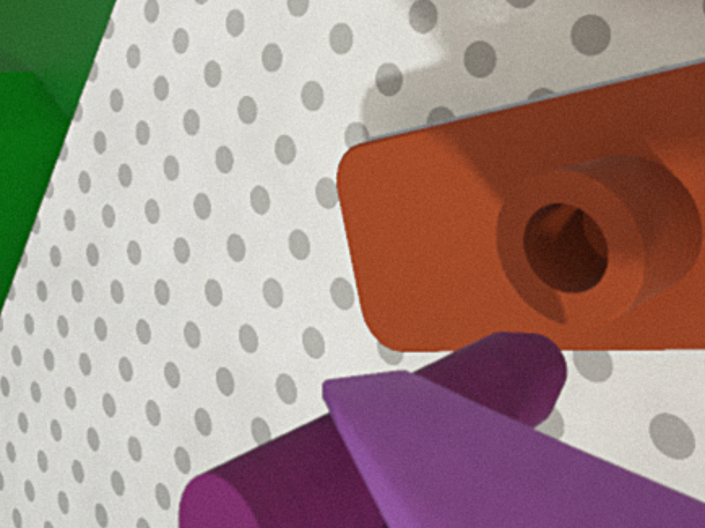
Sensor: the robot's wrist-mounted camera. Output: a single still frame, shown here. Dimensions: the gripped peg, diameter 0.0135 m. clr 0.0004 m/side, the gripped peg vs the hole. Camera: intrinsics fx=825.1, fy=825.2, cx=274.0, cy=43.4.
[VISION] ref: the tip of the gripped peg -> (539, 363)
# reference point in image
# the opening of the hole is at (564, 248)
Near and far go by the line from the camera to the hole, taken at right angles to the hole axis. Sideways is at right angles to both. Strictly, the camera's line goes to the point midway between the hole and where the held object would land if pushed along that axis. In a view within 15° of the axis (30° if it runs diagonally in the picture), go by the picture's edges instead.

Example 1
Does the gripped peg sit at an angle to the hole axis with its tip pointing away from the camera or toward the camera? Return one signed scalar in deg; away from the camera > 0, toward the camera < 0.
0

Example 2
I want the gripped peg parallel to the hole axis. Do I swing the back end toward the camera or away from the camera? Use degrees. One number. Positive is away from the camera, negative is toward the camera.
0

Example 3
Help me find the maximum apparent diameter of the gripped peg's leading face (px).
66 px

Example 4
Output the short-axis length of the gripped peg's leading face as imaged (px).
49 px

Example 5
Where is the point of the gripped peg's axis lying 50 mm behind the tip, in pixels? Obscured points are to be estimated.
(323, 488)

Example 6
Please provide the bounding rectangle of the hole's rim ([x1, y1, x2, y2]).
[523, 203, 608, 293]

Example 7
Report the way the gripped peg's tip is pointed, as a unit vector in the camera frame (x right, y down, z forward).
[0.70, 0.00, 0.71]

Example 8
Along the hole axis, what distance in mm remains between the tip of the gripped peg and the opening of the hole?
9.0 mm

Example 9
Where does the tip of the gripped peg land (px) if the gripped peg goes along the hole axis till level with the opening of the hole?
(565, 348)

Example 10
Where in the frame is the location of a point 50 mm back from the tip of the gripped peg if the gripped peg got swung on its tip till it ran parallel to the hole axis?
(323, 488)

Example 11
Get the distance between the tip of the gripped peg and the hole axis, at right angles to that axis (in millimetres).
16.1 mm
